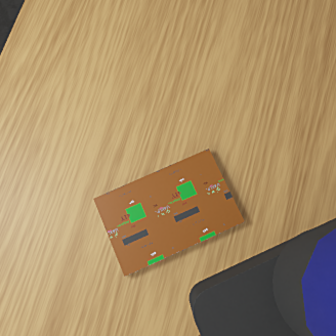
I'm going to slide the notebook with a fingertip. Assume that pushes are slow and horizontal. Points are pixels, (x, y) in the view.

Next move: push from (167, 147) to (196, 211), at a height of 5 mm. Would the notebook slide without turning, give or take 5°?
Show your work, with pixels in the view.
In the view, it goes mostly down.
The center of mass is at (168, 210).
The push's line passes right of the center of mass.
Pushing down, right of the center of mass, turns it clockwise.
Answer: No
